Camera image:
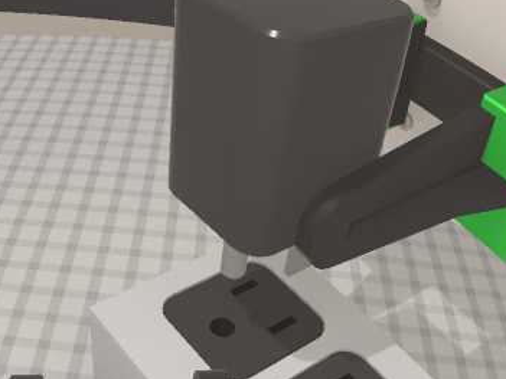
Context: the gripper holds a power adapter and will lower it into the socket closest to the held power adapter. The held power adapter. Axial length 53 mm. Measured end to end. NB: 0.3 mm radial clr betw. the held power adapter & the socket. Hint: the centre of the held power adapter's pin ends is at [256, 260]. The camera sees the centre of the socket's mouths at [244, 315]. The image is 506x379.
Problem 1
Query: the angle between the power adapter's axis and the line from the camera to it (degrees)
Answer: 48
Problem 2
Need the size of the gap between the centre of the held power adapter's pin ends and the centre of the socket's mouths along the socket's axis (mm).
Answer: 16
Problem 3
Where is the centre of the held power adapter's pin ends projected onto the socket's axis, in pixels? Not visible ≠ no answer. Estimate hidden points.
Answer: [255, 260]
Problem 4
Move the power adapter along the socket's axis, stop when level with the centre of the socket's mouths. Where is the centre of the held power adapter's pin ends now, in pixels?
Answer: [245, 315]
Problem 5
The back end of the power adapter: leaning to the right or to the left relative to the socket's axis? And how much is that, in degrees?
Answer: 0 degrees
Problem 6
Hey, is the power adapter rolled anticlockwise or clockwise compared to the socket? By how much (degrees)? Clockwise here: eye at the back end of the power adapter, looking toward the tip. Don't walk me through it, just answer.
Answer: 0 degrees
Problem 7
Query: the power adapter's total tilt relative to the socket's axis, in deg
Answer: 0
